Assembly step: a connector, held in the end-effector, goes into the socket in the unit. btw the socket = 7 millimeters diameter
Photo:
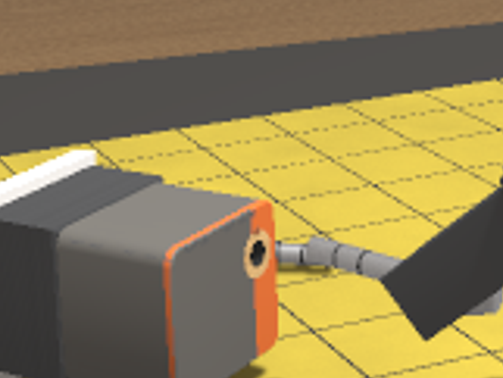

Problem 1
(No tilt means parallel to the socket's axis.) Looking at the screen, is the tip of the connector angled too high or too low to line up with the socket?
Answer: Too high

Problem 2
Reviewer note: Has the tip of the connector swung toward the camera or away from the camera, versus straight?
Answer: The tip has swung 6° away from the camera.

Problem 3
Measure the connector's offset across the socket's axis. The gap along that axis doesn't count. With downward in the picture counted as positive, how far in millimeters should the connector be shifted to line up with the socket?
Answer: +4 mm

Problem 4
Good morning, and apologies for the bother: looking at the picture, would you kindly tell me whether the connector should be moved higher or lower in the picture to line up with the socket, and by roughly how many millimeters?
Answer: Lower, by 4 mm

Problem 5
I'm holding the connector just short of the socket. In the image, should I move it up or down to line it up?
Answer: down
